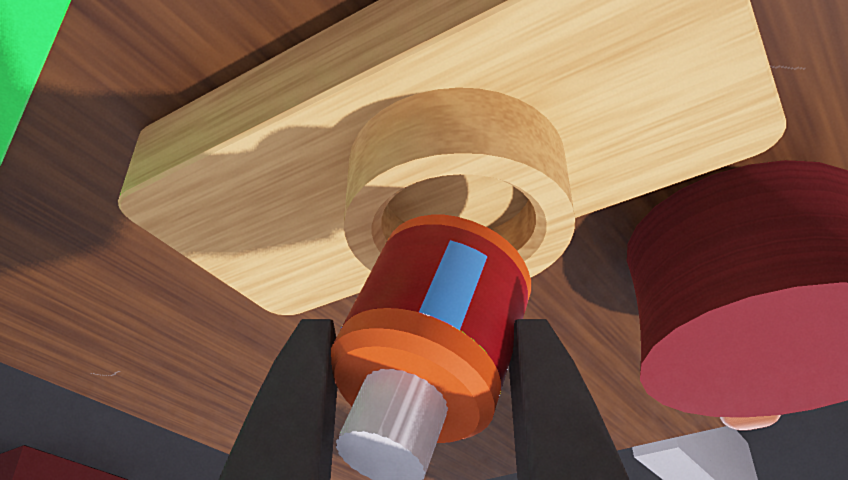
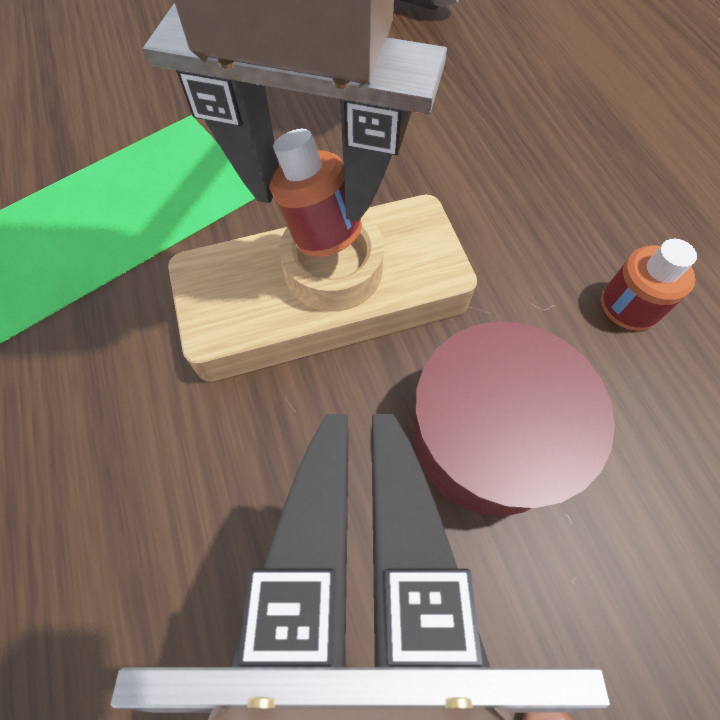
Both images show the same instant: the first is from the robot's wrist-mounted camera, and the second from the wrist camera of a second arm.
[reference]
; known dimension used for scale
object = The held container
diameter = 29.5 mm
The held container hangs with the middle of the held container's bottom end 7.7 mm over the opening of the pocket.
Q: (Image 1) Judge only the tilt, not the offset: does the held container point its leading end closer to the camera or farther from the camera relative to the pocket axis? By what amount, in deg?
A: farther, 10°
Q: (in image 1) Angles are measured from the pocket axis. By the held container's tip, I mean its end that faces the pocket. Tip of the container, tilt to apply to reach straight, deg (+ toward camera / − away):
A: 10°
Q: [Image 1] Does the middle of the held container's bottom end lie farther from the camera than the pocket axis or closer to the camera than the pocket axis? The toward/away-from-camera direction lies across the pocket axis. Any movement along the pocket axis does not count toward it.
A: farther
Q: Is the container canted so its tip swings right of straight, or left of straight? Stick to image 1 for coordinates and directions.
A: Right
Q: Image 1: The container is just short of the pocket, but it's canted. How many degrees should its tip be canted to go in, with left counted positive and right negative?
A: +18°
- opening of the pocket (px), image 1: (458, 232)
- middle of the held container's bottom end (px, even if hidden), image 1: (459, 266)
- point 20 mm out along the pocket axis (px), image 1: (461, 318)
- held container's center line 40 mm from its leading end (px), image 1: (388, 438)
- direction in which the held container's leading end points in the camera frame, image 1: [0.31, -0.66, 0.68]
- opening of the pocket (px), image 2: (331, 246)
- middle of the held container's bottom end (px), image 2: (329, 236)
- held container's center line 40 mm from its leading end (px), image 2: (295, 149)
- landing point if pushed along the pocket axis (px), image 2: (330, 247)
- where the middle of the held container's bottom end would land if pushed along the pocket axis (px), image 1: (457, 234)
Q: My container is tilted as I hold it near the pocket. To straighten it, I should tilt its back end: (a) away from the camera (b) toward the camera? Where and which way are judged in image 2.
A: b
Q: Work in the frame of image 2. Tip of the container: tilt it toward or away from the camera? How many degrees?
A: Away, 15°
